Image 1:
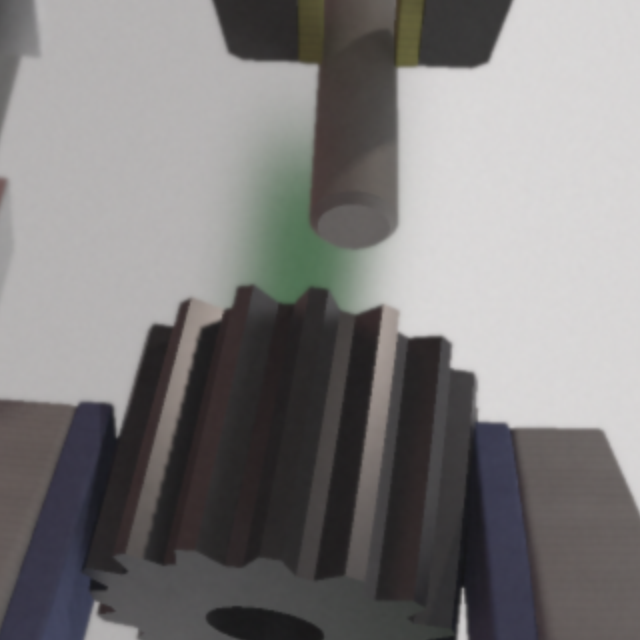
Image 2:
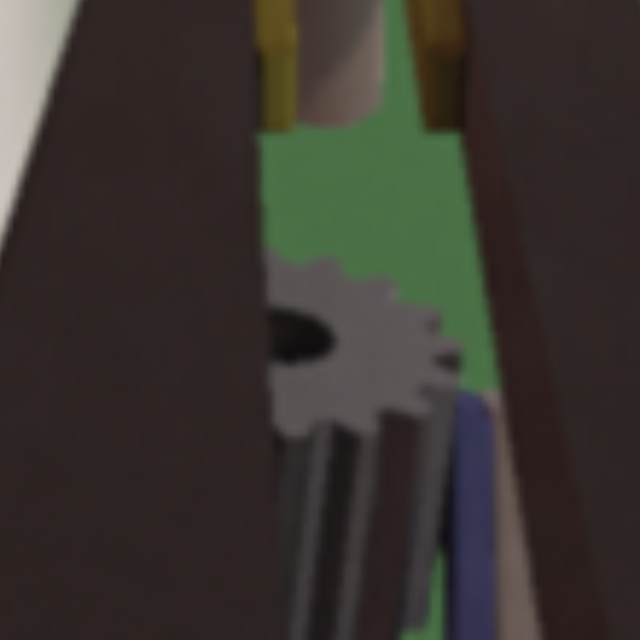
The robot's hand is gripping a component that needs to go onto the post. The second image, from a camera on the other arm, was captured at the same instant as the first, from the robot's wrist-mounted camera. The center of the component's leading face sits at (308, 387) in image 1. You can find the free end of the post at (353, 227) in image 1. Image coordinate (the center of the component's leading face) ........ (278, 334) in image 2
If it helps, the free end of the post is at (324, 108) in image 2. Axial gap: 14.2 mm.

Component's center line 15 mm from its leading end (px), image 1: (269, 603)
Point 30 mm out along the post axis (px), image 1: (335, 628)
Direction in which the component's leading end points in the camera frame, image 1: [0.18, -0.76, 0.62]
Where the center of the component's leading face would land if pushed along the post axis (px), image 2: (281, 117)
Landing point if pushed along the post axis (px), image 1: (319, 216)

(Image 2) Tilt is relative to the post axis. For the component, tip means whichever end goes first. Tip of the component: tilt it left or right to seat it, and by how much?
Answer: Left by 5°

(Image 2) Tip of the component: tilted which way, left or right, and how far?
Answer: 5° to the right

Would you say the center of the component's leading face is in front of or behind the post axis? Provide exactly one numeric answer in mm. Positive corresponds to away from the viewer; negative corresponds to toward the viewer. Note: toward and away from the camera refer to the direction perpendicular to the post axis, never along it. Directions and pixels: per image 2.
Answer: -1

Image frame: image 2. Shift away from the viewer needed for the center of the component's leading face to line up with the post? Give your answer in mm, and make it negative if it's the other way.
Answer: 1

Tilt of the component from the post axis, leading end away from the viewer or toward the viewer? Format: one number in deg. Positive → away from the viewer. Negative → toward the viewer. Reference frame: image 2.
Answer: 2

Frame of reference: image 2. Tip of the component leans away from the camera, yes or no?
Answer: Yes
